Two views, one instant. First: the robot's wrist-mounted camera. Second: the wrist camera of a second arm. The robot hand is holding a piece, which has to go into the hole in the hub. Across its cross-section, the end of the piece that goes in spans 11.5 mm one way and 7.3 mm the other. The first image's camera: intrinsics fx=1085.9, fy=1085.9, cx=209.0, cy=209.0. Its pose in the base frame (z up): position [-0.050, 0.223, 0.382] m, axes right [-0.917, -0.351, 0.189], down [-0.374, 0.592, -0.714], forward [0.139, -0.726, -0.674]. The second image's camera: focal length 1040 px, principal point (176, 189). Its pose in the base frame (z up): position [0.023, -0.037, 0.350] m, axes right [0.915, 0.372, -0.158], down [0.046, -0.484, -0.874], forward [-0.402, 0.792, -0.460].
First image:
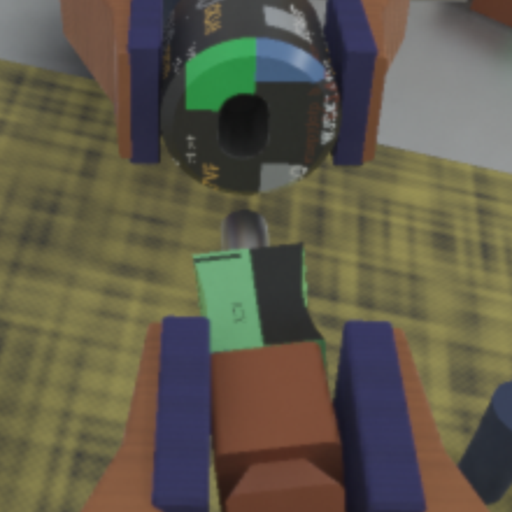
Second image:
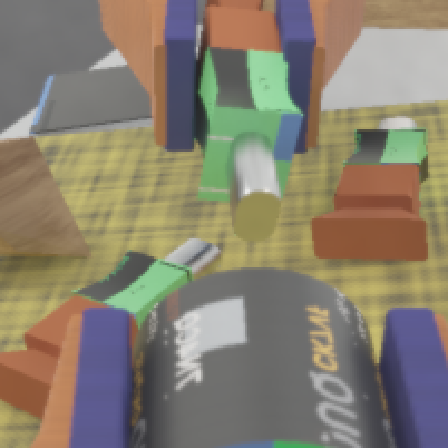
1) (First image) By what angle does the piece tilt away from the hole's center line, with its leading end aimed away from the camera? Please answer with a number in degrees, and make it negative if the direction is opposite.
+1
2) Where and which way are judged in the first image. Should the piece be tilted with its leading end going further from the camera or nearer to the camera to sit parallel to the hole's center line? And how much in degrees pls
1° nearer
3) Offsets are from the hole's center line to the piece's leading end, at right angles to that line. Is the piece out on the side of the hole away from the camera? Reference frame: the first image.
Yes
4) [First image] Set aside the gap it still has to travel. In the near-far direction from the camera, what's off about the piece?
It's too far from the camera.
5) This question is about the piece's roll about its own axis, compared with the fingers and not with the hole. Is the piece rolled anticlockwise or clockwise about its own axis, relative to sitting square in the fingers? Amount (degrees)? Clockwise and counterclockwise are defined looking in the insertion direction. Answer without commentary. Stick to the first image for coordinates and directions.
8° anticlockwise
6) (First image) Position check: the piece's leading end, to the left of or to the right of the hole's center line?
left
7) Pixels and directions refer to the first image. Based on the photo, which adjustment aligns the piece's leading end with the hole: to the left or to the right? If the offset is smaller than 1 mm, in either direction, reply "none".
right
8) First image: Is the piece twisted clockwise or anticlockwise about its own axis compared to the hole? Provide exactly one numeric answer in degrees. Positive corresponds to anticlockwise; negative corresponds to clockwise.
+7
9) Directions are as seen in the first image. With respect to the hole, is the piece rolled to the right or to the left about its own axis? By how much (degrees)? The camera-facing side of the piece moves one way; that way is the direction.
7° left
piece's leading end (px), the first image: (244, 238)
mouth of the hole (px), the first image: (243, 126)
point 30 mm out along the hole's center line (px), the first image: (253, 226)
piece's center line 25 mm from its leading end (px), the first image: (259, 344)
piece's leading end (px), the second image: (257, 216)
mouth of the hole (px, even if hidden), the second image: (261, 347)
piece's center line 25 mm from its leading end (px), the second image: (244, 130)
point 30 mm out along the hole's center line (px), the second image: (249, 215)
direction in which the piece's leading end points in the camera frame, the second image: [0.03, 0.61, -0.79]
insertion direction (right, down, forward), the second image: [0.00, 0.59, -0.81]
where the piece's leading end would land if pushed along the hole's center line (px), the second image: (271, 354)
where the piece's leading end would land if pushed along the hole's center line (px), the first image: (235, 133)
